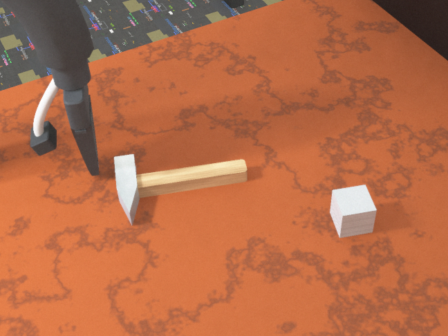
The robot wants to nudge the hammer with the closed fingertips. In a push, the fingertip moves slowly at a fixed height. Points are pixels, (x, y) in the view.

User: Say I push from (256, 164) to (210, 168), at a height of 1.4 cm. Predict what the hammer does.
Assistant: It slides along with almost no turn.
